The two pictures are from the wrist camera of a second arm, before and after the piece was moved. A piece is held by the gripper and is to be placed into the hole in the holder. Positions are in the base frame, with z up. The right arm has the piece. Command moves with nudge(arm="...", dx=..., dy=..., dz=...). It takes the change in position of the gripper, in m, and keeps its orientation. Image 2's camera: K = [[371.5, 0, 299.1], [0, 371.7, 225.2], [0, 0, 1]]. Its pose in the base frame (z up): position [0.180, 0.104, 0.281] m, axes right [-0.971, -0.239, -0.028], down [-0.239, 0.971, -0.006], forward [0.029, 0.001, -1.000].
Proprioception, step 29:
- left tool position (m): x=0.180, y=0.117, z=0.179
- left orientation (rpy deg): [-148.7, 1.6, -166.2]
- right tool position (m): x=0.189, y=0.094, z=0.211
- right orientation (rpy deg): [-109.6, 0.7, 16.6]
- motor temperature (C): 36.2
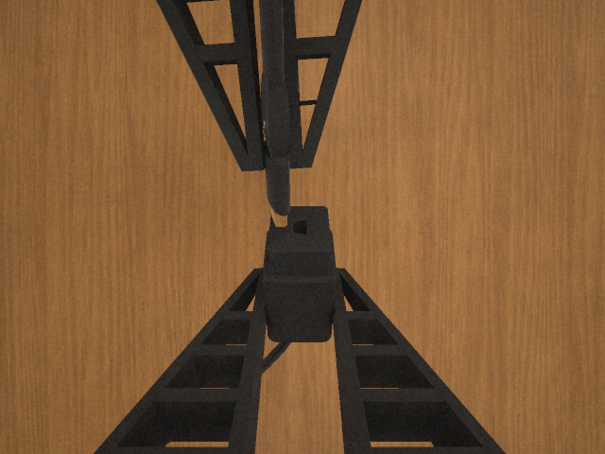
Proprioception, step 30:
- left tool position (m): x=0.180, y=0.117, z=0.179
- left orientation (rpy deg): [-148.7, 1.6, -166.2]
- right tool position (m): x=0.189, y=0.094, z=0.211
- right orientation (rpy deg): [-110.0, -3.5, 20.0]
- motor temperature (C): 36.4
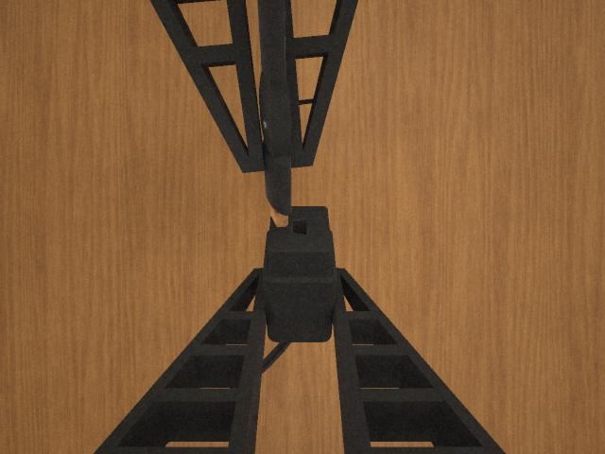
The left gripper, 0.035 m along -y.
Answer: nudge(arm="left", dx=0.000, dy=-0.035, dz=0.000)
